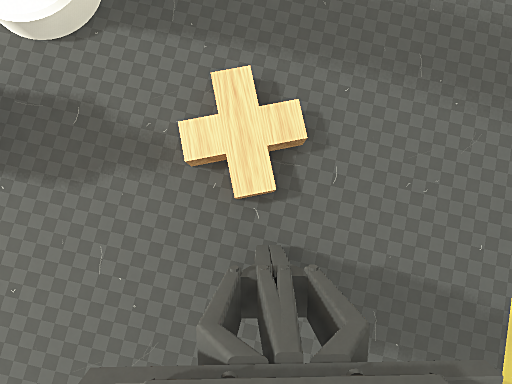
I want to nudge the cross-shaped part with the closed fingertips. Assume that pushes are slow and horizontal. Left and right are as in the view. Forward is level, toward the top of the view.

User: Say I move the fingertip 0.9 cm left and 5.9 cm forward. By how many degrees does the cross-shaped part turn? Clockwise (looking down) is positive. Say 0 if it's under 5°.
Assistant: 0

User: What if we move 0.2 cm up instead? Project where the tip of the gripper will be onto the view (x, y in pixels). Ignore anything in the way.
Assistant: (268, 261)

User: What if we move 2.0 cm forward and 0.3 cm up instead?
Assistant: (268, 231)

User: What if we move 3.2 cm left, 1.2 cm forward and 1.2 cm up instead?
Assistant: (219, 244)
